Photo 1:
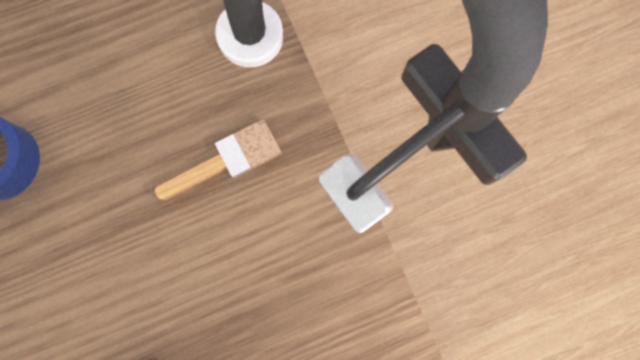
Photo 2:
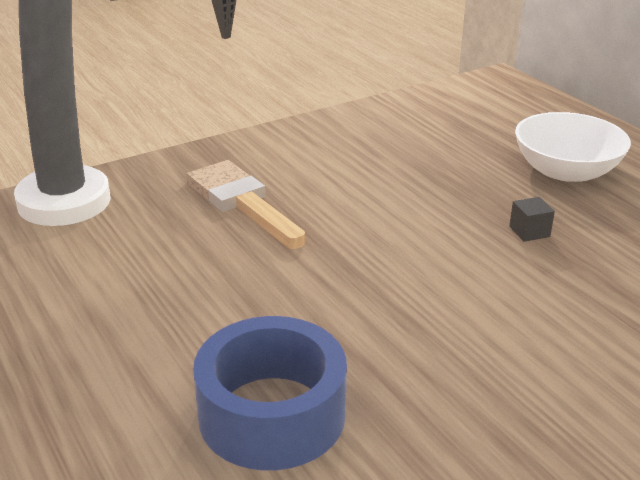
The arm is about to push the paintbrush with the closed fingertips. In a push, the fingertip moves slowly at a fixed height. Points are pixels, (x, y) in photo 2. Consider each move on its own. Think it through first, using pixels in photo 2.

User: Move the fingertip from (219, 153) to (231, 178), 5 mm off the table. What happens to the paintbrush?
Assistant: Center of mass: (241, 197)
The line of the push goes through the center of mass.
That leaves almost no lever to turn it.
Answer: It slides along with almost no turn.

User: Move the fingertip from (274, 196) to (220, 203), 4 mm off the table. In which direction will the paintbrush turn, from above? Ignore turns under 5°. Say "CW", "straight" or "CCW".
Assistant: Center of mass: (241, 197)
Looking along the push, its line passes 3 mm left of the center of mass.
The fingertip meets that side 68° from head-on, so it slides along it, and the force ends up left of the center of mass.
That turns it clockwise.
Answer: CW
